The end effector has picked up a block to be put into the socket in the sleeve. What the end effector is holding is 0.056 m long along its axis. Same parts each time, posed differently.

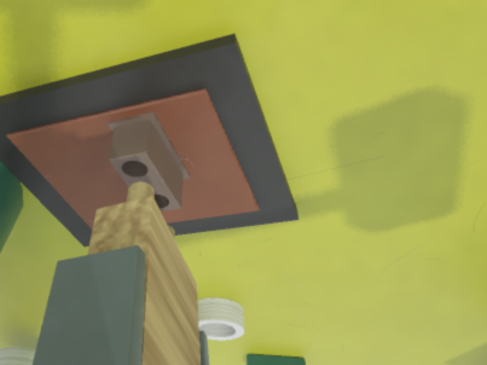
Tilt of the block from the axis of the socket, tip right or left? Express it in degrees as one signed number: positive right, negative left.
-3

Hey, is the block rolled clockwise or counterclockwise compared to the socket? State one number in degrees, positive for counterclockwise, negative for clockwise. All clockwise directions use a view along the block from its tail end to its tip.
-2

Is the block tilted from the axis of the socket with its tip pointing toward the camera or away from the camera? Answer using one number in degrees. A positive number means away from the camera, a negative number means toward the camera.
11

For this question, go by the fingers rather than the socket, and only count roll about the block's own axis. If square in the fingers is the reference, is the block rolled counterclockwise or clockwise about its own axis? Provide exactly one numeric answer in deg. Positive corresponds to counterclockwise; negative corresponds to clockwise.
-1

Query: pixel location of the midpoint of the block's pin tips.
[152, 211]

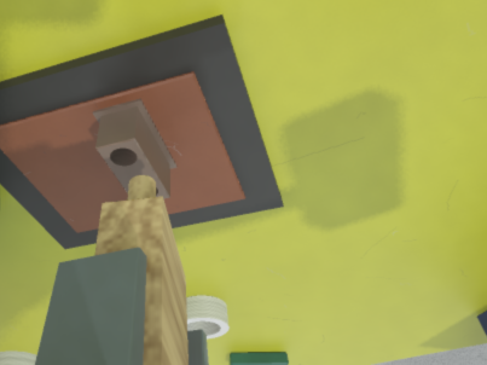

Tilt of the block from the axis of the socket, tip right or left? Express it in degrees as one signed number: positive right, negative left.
0

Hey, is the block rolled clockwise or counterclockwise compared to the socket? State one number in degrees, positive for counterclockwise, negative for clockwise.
-10

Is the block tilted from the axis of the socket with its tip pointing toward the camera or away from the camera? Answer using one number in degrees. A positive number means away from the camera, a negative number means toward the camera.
3

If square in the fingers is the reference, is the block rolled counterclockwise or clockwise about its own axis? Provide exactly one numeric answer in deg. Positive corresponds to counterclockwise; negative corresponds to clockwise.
-10

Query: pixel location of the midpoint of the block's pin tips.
[149, 202]

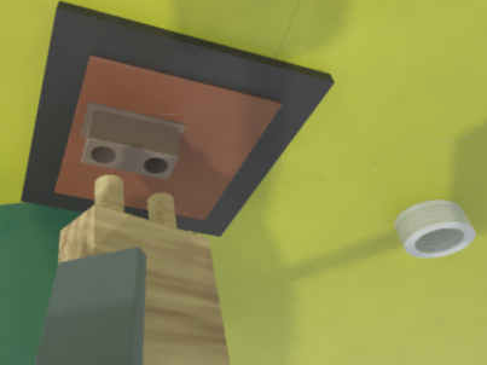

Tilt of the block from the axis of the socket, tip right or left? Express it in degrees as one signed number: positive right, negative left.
-6

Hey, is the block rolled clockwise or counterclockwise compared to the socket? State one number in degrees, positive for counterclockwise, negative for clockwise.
-22

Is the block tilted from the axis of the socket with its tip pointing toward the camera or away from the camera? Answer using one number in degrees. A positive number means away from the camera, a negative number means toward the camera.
-6

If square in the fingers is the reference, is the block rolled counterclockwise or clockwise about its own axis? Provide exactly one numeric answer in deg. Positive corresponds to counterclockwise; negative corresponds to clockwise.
30

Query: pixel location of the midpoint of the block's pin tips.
[135, 189]

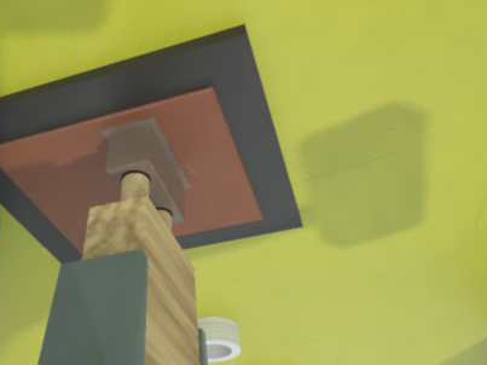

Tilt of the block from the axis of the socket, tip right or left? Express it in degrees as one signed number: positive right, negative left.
0

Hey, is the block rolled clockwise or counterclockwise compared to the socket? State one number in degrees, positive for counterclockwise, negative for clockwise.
0

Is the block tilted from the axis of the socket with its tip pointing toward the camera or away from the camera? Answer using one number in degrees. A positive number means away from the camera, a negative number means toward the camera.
0

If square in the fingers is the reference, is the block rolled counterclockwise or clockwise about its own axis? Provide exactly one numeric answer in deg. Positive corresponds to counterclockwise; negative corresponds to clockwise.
0

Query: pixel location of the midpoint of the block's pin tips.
[147, 198]

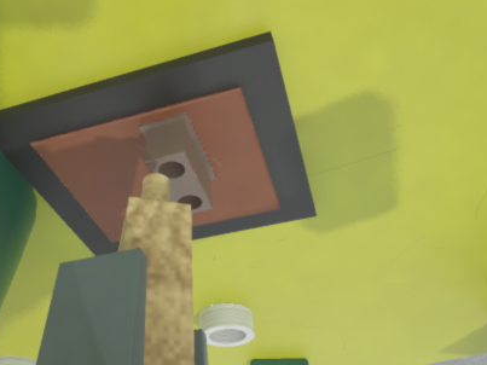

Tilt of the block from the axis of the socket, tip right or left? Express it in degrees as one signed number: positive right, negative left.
2

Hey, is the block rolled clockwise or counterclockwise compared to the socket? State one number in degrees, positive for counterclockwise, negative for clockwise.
-30

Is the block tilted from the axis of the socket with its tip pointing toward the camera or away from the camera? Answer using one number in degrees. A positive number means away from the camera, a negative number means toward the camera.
1

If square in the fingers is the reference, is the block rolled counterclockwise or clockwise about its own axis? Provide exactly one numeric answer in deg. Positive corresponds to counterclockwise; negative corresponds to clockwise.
-30

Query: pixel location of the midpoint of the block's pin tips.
[151, 199]
